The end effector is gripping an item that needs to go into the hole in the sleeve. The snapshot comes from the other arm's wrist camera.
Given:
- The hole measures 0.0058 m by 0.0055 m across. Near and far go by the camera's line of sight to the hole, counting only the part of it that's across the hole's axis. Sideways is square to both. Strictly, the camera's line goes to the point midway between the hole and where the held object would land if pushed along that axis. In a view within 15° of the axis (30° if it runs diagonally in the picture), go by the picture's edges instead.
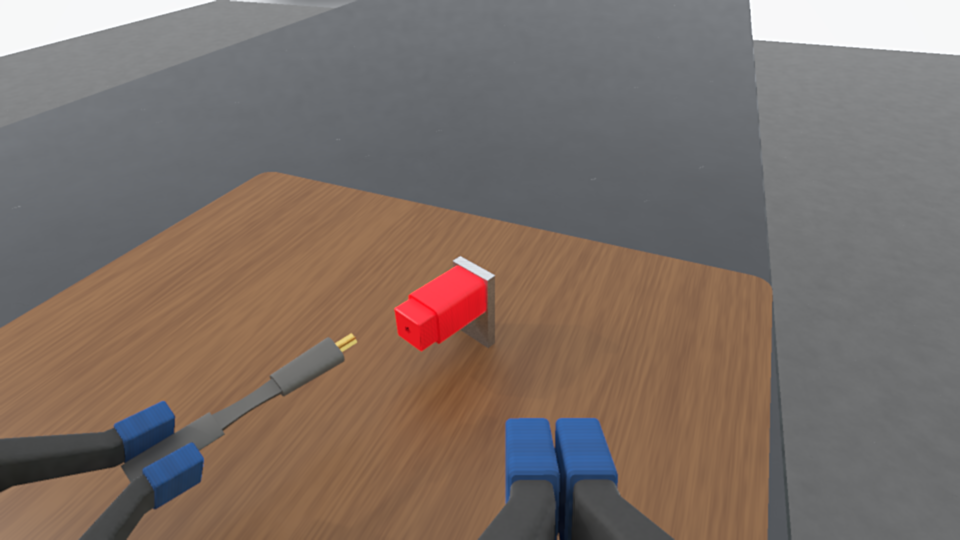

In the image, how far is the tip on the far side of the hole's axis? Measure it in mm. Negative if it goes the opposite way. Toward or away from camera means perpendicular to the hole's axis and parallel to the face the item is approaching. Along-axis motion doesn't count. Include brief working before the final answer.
Tip at [354, 338], hole at [407, 330]
Gap along the axis ≈ 26.8 mm
Pushed straight in, it lands at [399, 309]
Its miss has a component of 3.9 px toward the camera
Scale that way ≈ 0.89 px/mm
Offset = 3.9 / 0.89 = 4.4 mm
So: -4.4
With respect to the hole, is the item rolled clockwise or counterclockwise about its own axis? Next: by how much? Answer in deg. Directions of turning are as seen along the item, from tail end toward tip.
Can't tell exactly from this view: somewhere between 53° clockwise and 10° clockwise. I'd look again from closer, or from another side.
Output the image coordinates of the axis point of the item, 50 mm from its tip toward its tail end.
[252, 401]
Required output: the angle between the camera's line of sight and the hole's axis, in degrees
65°
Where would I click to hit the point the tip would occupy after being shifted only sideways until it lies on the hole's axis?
[363, 359]
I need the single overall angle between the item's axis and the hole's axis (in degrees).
0°
